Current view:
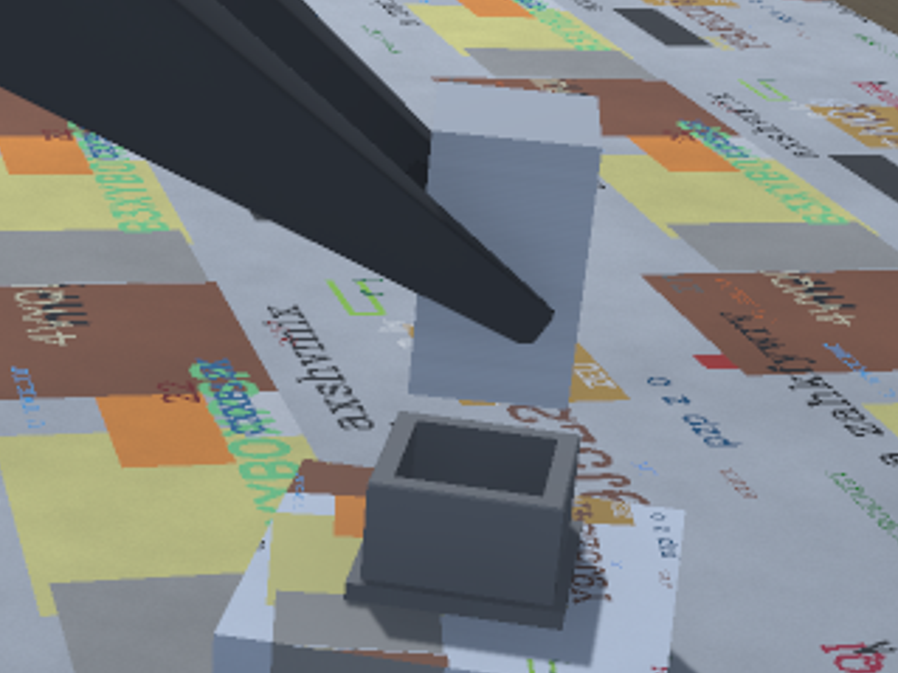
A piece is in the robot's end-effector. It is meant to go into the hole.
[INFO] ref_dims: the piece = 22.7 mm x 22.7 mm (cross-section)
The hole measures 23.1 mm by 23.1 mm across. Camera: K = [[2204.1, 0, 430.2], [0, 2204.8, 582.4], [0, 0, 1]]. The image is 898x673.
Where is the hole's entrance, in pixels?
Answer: [478, 457]
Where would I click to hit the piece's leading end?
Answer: [488, 369]
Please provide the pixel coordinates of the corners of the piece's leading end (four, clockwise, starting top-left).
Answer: [414, 331], [565, 346], [567, 410], [407, 394]
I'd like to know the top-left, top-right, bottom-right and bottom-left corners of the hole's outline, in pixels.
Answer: [416, 420], [558, 439], [543, 496], [393, 476]
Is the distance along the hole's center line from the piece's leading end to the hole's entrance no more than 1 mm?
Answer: No
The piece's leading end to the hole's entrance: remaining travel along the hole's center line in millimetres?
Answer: 21.5 mm
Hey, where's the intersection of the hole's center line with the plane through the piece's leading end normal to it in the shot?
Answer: [490, 328]
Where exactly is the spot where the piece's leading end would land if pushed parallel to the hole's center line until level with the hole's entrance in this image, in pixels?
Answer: [475, 502]
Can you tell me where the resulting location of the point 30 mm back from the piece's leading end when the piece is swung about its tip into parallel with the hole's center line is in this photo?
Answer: [508, 169]
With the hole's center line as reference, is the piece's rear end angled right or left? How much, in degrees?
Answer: Right, 0.6°
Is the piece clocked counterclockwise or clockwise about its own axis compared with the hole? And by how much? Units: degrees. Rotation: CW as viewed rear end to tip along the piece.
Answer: Counterclockwise, 6.5°
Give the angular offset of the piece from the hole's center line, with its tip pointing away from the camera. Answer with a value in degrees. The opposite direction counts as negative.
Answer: 2.6
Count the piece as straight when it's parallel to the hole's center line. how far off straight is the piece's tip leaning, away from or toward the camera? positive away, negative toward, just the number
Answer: +2.6°
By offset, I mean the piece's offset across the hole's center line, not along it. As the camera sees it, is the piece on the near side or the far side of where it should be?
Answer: the near side
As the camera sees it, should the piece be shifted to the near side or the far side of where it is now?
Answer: the far side
